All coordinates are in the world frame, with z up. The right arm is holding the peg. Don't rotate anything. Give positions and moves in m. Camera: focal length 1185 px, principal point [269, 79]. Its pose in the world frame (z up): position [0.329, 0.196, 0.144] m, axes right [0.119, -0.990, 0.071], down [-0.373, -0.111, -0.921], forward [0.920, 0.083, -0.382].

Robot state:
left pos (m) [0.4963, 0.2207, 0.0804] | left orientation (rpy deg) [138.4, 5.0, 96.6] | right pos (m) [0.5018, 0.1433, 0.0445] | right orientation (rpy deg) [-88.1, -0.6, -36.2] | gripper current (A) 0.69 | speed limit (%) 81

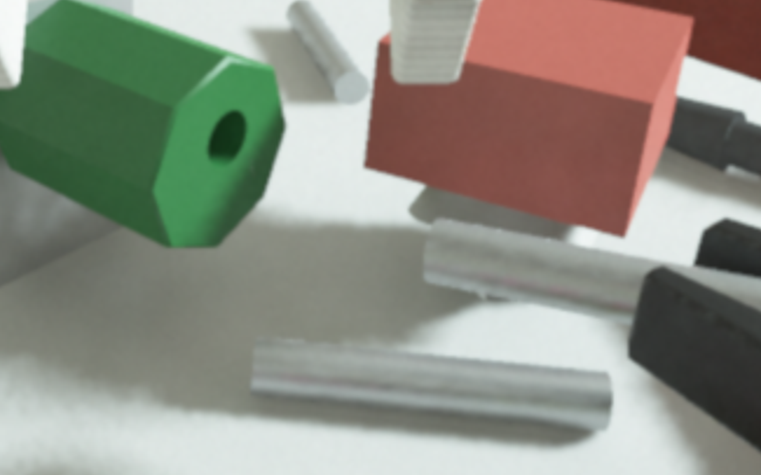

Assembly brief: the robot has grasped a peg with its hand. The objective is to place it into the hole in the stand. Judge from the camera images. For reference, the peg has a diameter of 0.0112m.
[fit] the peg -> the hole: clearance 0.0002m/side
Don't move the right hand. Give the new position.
[0.5018, 0.1433, 0.0445]
